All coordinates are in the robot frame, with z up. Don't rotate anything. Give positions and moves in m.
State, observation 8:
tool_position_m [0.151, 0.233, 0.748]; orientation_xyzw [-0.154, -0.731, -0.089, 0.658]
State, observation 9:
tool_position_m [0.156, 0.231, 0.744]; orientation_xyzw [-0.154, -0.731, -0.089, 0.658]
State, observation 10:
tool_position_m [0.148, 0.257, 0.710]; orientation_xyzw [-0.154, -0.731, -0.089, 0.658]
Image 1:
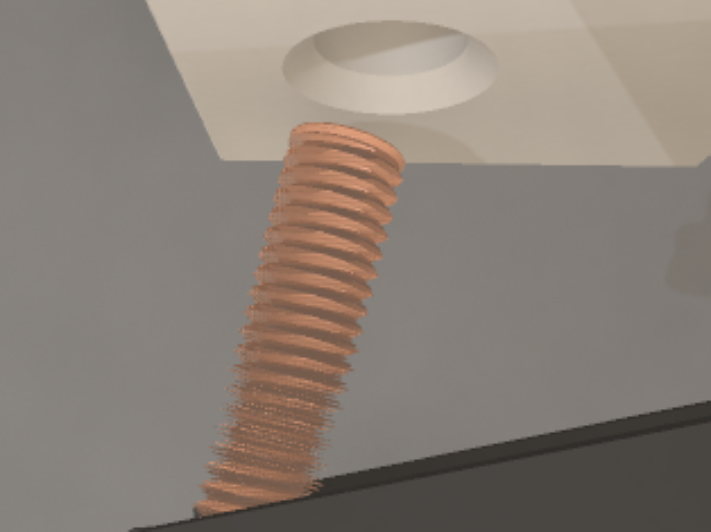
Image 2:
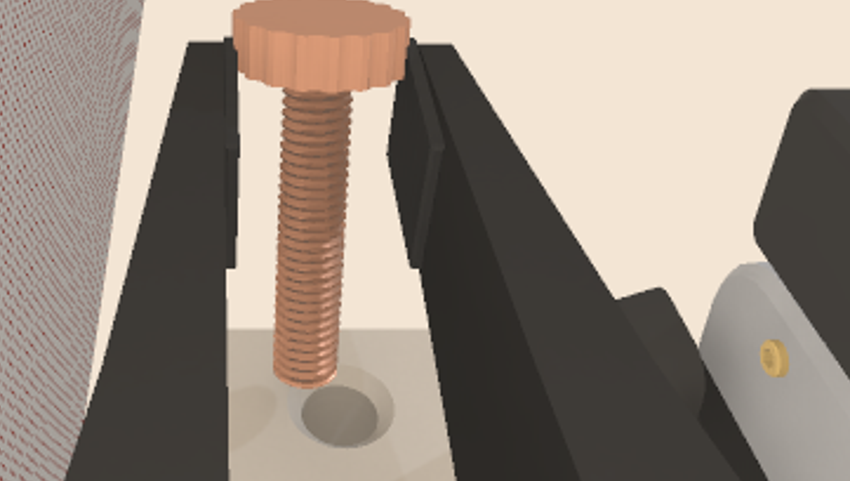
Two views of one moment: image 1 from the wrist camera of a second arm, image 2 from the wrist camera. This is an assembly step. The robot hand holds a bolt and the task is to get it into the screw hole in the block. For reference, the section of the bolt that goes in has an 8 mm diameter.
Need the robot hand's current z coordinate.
0.710 m
